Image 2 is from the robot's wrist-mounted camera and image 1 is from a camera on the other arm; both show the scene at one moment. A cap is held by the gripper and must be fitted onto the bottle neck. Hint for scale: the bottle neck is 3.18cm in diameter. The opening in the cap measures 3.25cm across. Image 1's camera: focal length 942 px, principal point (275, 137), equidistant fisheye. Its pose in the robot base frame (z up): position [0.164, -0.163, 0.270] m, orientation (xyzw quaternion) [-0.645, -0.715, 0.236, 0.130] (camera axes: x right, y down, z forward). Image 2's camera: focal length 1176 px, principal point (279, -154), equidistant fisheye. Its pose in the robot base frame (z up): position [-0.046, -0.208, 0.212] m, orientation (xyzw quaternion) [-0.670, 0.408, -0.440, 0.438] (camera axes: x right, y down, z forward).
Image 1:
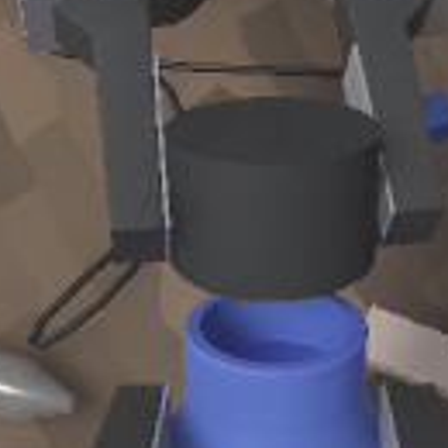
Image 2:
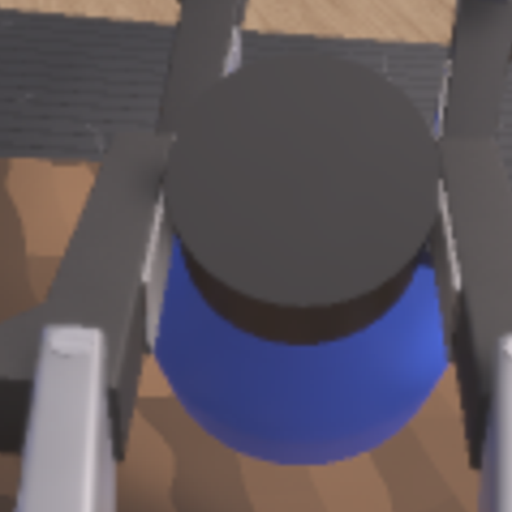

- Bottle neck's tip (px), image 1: (275, 323)
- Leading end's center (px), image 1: (272, 253)
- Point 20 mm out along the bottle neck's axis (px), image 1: (275, 216)
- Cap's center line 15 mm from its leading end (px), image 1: (272, 172)
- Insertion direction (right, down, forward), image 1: [0.00, 0.95, 0.32]
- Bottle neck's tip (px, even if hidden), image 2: (305, 212)
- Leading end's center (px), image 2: (301, 229)
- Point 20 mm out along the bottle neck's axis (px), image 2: (306, 166)
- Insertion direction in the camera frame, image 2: [0.01, 0.60, 0.80]
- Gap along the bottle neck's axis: 10 mm
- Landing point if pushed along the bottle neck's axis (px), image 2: (301, 250)
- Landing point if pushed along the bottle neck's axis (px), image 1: (273, 305)
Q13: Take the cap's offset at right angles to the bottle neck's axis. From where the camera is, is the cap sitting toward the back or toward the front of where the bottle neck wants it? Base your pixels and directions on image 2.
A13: front
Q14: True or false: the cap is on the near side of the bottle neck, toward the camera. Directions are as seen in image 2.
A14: True
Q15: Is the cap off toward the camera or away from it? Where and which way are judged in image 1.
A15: away
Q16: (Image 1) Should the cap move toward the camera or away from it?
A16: toward
